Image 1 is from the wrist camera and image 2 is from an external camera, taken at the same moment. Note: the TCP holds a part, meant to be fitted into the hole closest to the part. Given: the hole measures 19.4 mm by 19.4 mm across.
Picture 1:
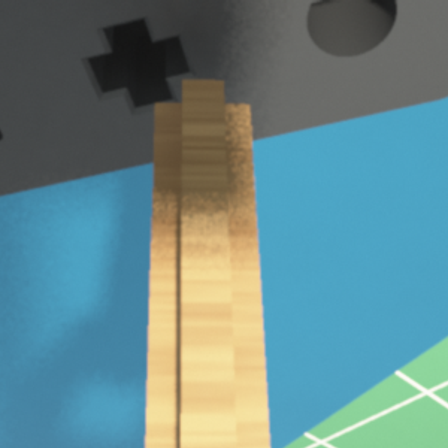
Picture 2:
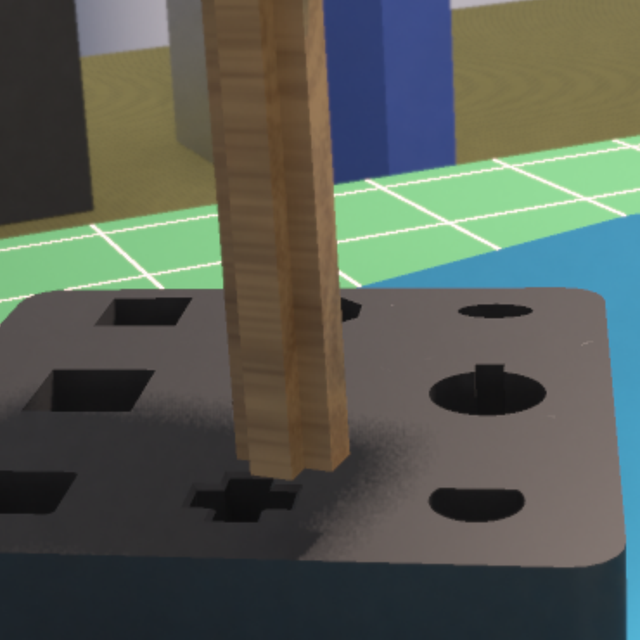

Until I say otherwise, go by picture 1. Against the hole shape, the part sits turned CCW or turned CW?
CW
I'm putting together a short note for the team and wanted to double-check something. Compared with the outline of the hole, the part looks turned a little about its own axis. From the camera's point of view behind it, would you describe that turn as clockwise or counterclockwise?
Clockwise
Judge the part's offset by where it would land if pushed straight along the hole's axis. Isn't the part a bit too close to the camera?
No
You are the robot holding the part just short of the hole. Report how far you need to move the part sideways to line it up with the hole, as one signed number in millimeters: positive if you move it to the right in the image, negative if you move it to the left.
-13 mm
